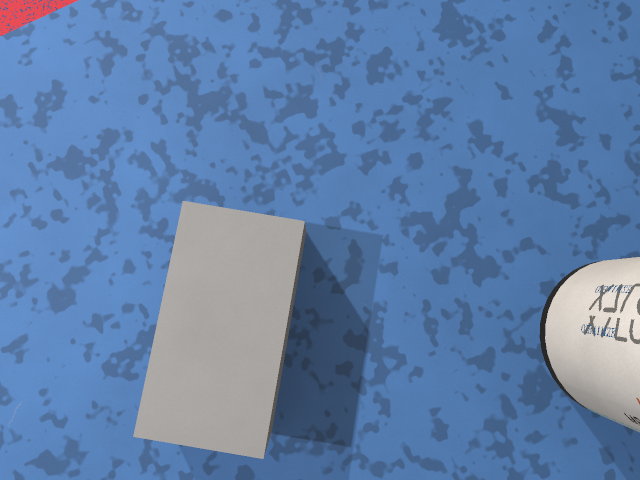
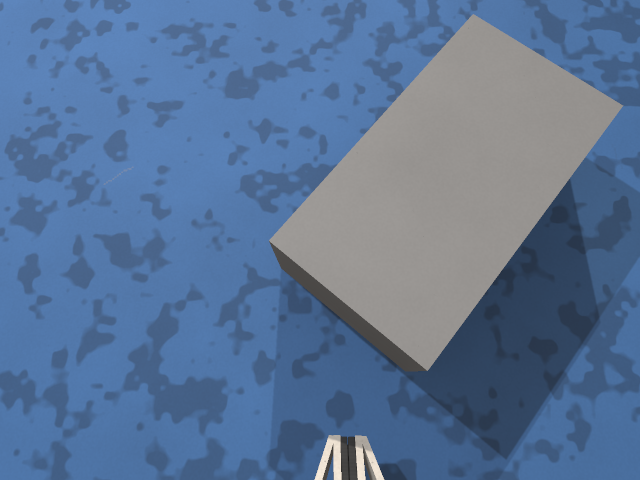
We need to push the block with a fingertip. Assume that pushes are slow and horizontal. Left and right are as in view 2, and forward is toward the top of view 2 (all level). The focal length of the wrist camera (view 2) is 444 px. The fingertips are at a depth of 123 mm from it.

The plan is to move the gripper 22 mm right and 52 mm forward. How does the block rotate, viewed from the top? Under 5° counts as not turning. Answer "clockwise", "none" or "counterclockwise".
none

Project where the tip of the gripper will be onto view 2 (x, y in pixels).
(415, 258)

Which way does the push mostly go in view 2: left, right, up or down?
up

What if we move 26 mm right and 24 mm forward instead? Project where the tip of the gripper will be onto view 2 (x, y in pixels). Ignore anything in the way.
(434, 351)
